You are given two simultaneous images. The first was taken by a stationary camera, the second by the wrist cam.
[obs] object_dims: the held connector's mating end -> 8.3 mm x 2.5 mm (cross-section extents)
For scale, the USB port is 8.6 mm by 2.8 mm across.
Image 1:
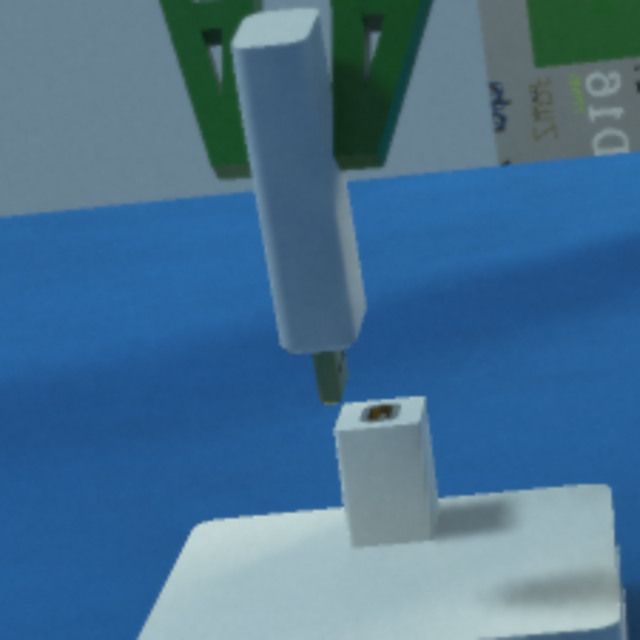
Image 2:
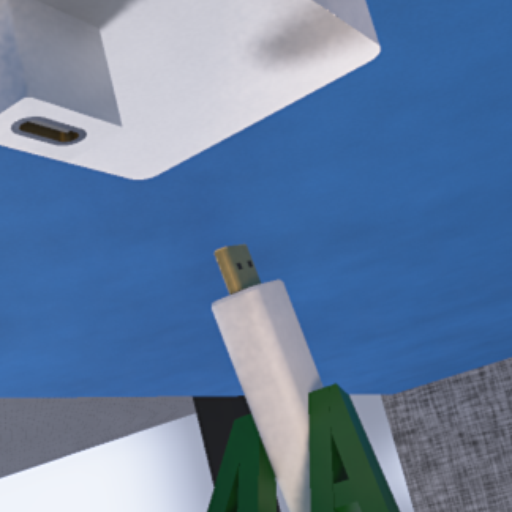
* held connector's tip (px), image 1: [334, 389]
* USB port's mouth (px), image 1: [380, 413]
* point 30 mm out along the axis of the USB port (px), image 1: [348, 166]
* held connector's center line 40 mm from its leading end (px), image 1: [277, 39]
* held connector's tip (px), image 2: [230, 247]
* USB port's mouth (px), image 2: [49, 131]
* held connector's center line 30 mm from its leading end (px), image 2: [301, 434]
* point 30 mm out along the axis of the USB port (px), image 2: [101, 372]
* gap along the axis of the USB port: 10 mm
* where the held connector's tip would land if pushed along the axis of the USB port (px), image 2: [214, 185]
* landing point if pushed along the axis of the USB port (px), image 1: [346, 482]
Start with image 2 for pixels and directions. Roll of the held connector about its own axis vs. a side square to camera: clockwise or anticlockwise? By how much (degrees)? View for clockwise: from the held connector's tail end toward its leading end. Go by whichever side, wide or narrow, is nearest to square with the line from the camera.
anticlockwise, 26 deg
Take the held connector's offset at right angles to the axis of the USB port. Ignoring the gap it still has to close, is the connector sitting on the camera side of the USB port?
No
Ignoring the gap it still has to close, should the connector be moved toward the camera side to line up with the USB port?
Yes
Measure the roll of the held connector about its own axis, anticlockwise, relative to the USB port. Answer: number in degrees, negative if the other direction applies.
-5
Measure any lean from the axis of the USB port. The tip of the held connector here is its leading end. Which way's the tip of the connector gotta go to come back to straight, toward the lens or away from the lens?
Away
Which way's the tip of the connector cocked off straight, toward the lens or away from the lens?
Toward
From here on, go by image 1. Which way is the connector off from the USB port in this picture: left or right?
left
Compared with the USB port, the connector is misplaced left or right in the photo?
Left
